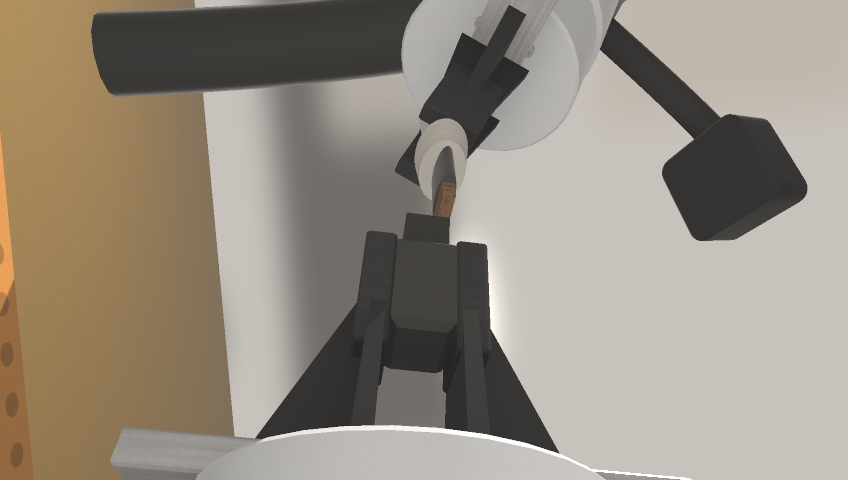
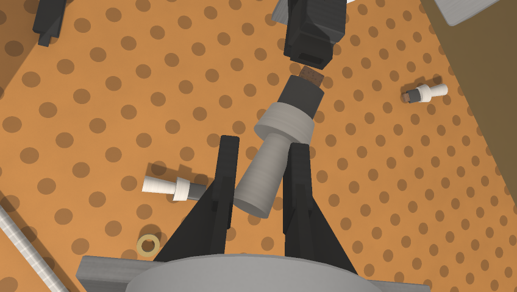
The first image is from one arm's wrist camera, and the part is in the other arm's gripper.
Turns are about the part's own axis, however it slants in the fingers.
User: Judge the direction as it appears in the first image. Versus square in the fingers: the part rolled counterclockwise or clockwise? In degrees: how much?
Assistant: 9 deg counterclockwise

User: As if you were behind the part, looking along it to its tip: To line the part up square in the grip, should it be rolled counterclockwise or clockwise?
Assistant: counterclockwise

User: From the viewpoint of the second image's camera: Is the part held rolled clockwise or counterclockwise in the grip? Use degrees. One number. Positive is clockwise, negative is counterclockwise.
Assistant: 9
